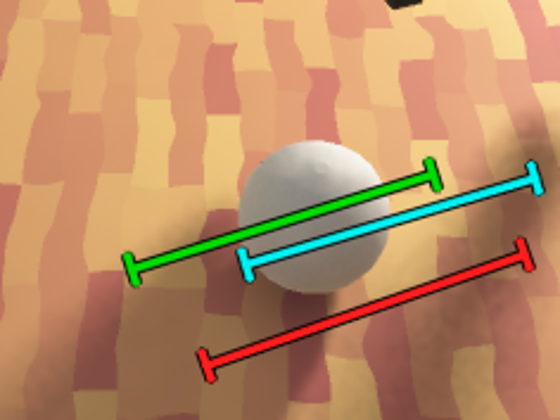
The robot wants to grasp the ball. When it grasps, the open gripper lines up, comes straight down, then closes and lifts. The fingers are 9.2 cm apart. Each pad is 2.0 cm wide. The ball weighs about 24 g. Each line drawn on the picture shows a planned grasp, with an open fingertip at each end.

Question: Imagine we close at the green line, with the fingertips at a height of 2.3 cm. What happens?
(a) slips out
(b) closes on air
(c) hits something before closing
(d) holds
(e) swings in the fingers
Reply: d
